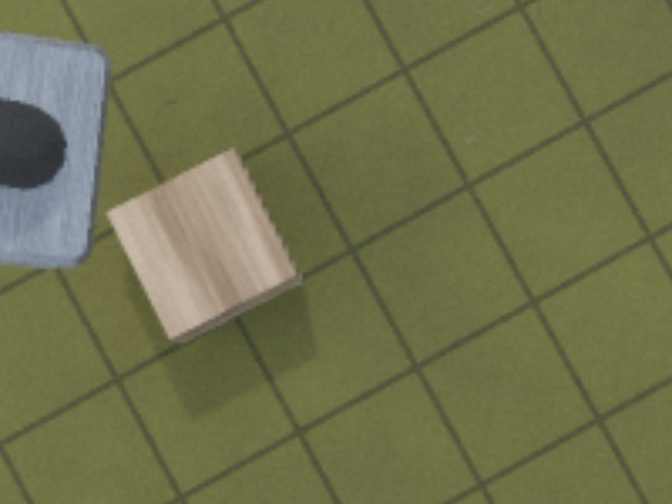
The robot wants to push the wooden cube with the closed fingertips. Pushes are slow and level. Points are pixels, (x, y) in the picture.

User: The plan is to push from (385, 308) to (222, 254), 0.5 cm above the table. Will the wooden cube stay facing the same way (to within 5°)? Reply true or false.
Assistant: true
